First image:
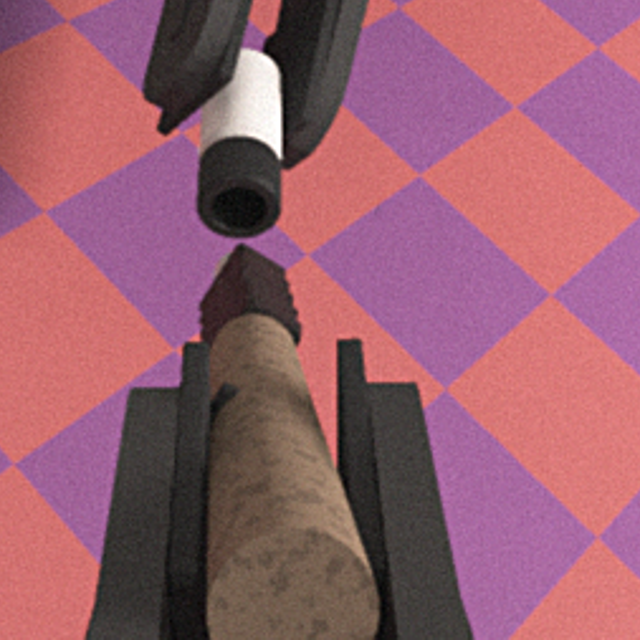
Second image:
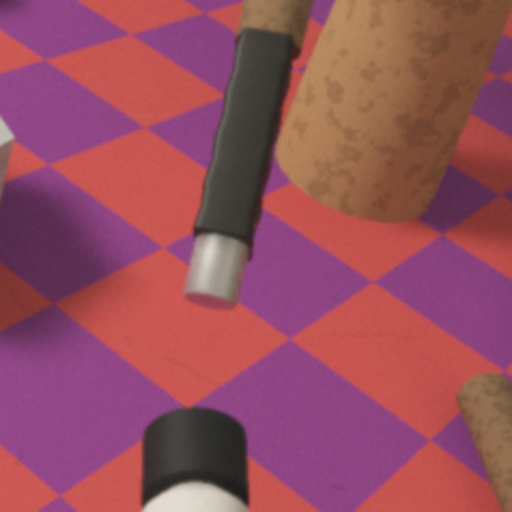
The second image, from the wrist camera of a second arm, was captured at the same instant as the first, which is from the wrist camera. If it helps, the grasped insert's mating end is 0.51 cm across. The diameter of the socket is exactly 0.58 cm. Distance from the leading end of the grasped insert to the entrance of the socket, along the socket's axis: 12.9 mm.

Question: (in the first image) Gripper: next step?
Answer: Swing the grasped insert's tail end 2° to the left and 30° further from the camera, pivoting on its tip. Move the grasped insert 3.1 mm further from the camera. Then guide it straight in.
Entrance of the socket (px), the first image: x=239, y=209
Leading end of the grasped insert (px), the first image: x=240, y=275
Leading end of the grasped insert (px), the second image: x=209, y=301
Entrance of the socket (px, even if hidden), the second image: x=194, y=435
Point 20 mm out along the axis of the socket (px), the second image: x=193, y=266
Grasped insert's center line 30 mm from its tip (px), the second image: x=276, y=11
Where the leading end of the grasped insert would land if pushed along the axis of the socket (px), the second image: x=212, y=415
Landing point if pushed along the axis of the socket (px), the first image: x=241, y=186
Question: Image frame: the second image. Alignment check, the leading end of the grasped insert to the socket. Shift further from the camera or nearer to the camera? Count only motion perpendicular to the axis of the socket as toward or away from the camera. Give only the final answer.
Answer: Further
